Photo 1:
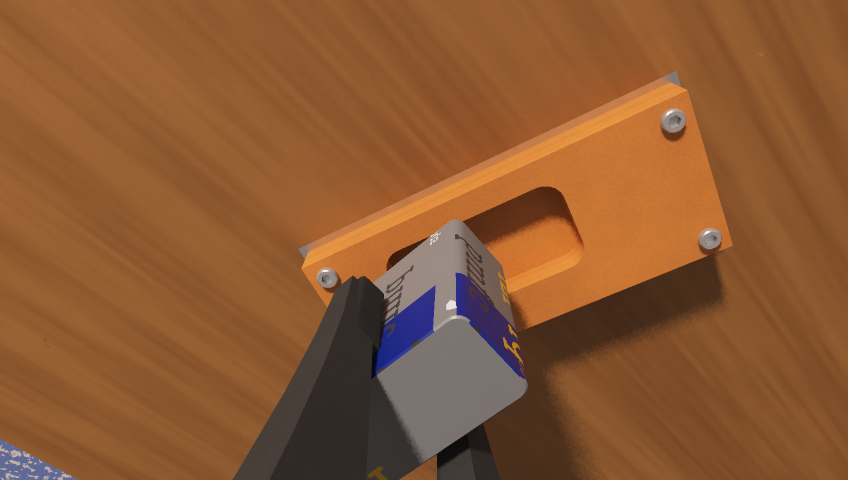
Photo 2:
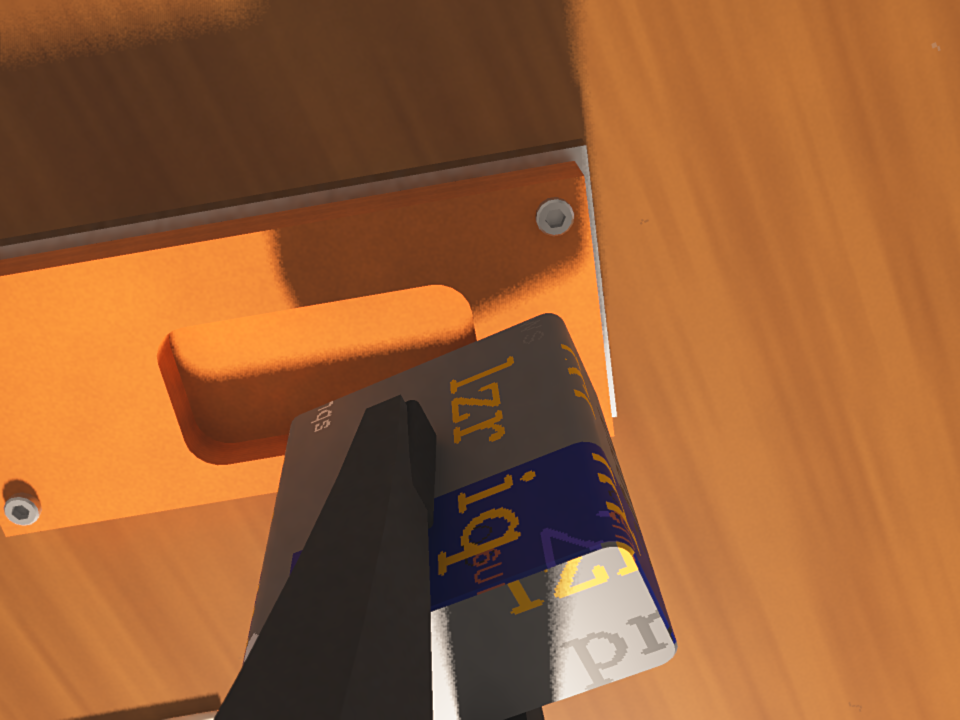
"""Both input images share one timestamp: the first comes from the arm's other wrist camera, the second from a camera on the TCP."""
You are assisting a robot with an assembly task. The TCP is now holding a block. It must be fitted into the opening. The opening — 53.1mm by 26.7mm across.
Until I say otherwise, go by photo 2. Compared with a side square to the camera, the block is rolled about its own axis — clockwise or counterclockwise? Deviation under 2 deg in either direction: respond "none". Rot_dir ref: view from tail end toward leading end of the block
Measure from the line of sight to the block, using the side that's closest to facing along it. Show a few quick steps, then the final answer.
Across its leading end, its midline runs from (317, 465) to (578, 359)
Square to the camera, that would run from (300, 421) to (587, 405)
So it's rolled about 22° counterclockwise
Answer: counterclockwise

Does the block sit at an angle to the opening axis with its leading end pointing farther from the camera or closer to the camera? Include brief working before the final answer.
If it were straight, the block would be seen about 28° from end-on
It's seen about 34° from end-on
Its tail end leans 34 - 28 = 6° farther from the camera, so its leading end points closer to the camera
Answer: closer

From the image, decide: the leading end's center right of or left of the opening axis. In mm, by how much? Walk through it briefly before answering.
Leading end at (444, 413), opening at (324, 378)
Gap along the axis ≈ 11.6 mm
Pushed straight in, it lands at (443, 381)
Its miss has a component of 118.8 px right
Scale that way ≈ 5.89 px/mm
Offset = 118.8 / 5.89 = 20.2 mm
Answer: 20.2 mm right

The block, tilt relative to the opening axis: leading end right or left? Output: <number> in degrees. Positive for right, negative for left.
-2

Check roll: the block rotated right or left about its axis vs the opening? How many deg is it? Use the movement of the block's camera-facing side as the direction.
15 deg left

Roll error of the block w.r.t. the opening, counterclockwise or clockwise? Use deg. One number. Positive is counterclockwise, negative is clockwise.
+15
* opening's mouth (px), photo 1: (484, 259)
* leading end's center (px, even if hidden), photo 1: (414, 296)
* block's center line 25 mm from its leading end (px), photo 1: (407, 345)
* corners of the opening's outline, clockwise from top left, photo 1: (378, 259), (556, 178), (590, 259), (421, 330)
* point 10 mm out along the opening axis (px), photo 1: (488, 276)
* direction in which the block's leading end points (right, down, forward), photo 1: [0.04, -0.35, 0.94]
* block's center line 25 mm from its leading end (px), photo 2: (450, 514)
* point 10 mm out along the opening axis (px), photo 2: (318, 405)
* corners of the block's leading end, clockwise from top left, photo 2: (287, 420), (555, 309), (599, 406), (345, 506)
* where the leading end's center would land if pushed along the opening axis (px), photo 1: (415, 275)

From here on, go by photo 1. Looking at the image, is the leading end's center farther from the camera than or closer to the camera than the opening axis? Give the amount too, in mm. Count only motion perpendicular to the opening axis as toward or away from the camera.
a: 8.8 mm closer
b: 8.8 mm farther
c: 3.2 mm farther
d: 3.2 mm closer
c

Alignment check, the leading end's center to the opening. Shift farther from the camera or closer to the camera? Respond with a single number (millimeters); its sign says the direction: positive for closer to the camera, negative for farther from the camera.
+3.2
